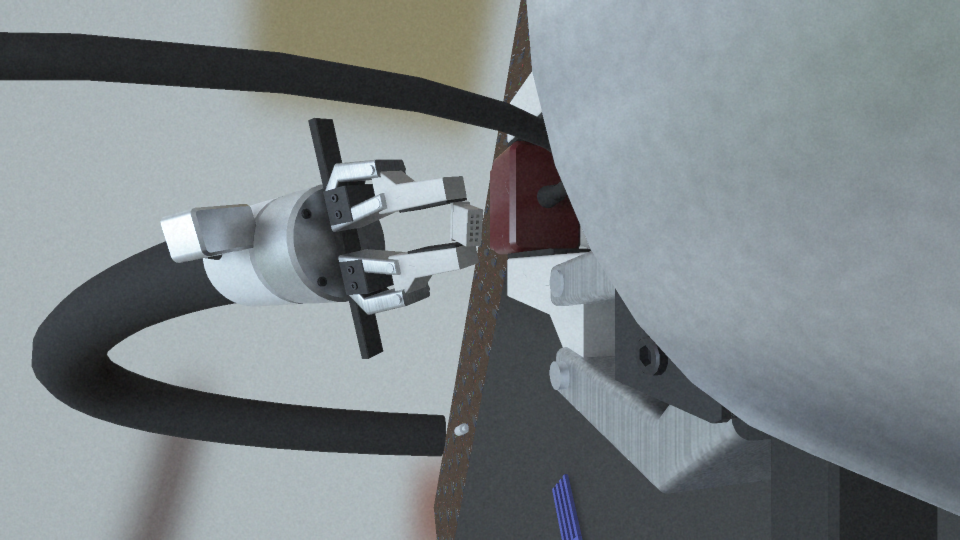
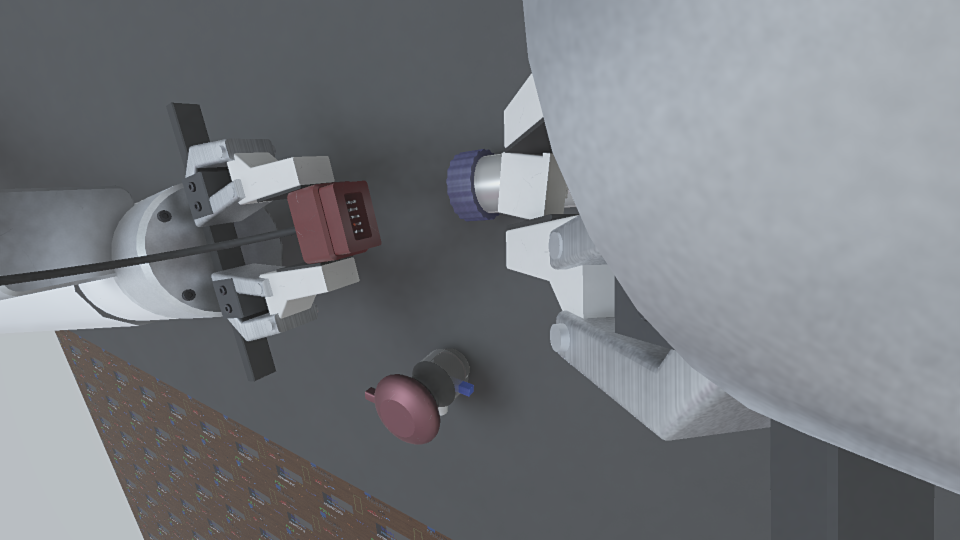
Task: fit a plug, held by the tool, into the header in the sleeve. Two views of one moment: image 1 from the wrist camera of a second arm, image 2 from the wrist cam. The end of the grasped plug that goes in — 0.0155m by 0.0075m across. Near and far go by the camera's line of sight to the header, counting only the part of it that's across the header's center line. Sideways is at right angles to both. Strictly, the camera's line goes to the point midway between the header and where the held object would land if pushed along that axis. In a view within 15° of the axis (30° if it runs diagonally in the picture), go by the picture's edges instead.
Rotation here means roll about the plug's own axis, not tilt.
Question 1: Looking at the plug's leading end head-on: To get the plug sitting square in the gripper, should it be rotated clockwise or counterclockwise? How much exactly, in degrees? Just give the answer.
counterclockwise, 7.9 degrees
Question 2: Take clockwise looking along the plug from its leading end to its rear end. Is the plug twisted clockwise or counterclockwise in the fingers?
clockwise
